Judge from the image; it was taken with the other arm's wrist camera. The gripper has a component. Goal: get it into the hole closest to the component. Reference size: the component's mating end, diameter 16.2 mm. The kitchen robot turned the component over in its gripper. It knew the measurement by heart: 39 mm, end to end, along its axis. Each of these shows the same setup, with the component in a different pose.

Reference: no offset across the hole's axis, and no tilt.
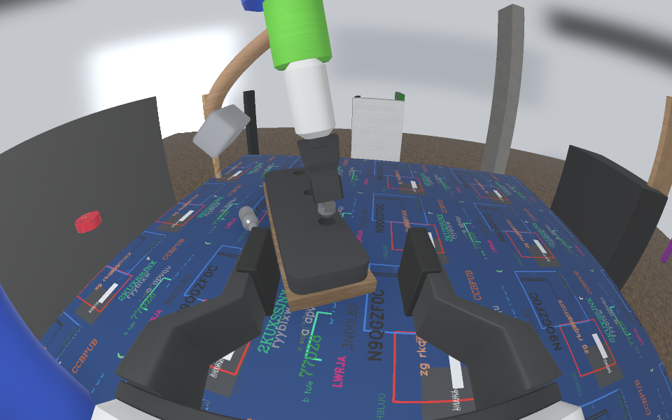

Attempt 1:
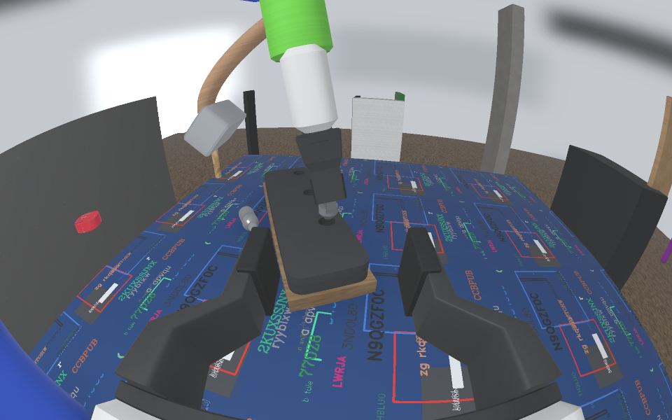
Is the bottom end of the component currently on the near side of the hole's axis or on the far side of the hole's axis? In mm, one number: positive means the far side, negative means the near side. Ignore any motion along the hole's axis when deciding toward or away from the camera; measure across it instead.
-13.4
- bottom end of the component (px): (328, 217)

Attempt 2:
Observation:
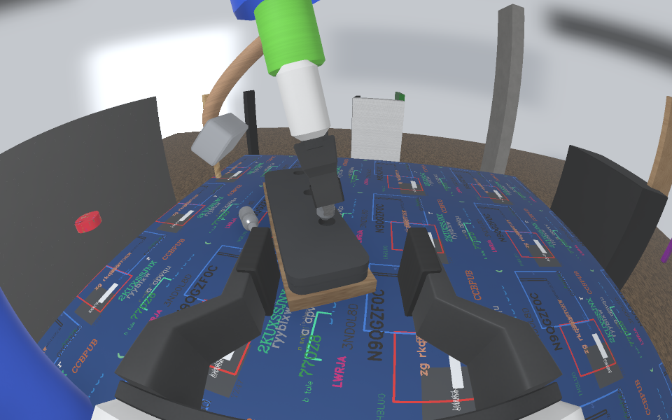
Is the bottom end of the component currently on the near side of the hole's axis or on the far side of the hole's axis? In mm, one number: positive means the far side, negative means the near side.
0.0
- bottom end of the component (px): (324, 218)

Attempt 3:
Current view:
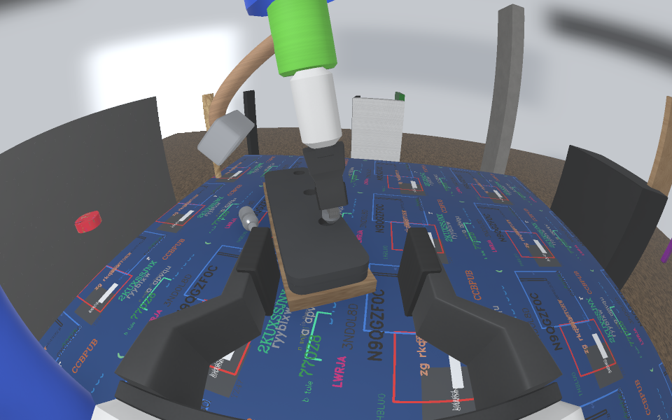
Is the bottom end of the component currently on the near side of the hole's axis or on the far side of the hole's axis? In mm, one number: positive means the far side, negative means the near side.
-1.4
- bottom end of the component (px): (330, 221)

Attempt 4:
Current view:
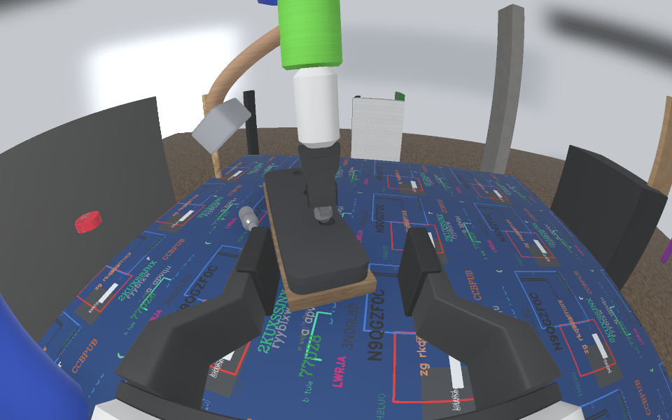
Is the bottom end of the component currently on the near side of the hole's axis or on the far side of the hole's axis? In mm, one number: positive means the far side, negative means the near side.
-3.0
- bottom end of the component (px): (324, 220)

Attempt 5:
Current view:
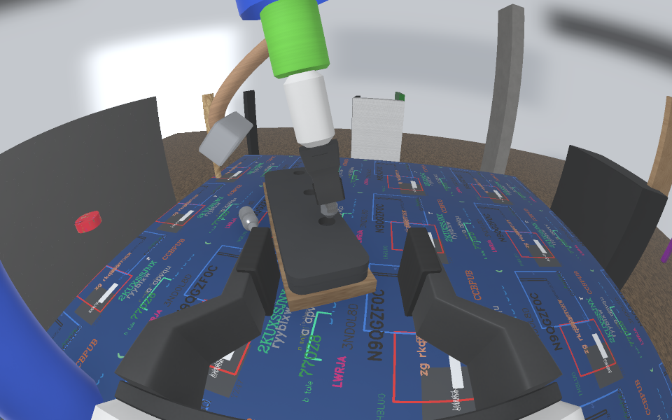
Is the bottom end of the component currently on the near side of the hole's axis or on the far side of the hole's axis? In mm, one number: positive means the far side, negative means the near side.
8.8
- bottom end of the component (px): (329, 216)

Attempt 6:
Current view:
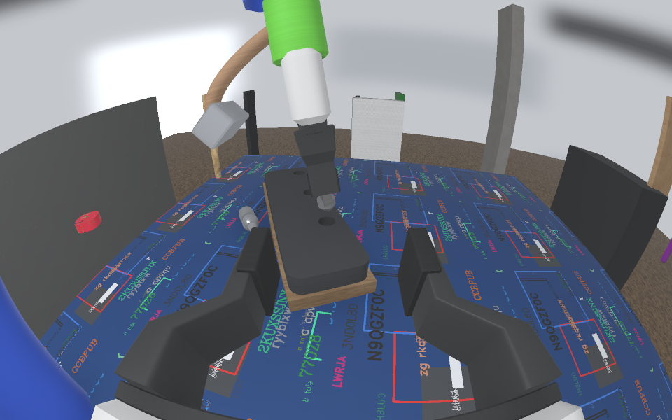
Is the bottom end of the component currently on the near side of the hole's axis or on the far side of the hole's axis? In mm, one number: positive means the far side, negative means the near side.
4.9
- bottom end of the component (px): (327, 209)

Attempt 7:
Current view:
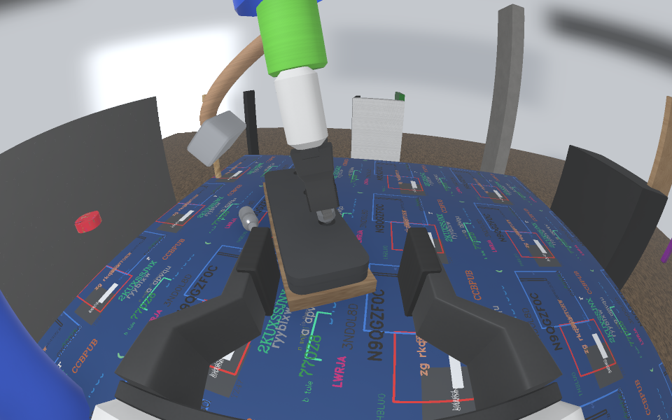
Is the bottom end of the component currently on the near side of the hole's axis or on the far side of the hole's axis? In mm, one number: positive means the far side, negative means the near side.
-1.5
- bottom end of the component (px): (328, 221)
